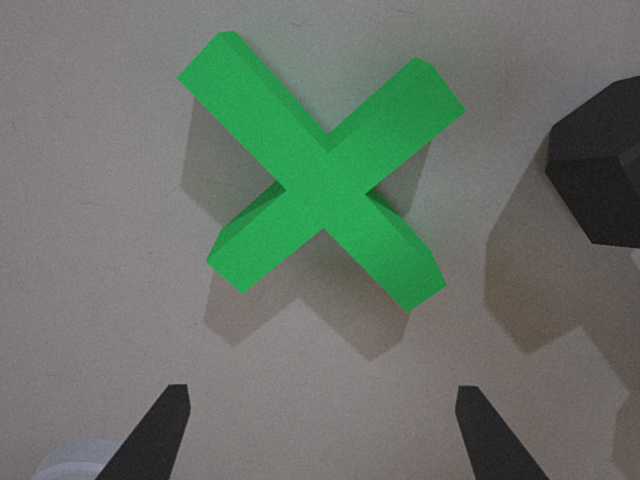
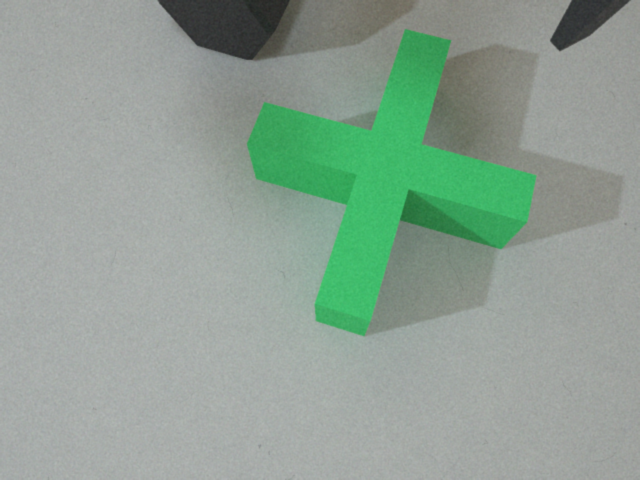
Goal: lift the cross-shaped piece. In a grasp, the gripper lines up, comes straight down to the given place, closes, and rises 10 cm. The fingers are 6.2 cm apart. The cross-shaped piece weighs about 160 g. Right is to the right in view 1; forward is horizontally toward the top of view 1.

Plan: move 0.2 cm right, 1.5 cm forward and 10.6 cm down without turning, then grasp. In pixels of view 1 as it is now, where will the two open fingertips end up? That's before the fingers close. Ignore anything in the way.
(254, 185) and (399, 185)

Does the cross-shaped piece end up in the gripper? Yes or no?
Yes

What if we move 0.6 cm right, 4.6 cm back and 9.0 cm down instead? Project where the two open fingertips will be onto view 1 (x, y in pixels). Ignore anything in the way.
(268, 323) and (404, 324)

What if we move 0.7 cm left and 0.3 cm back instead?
(161, 406) and (425, 407)
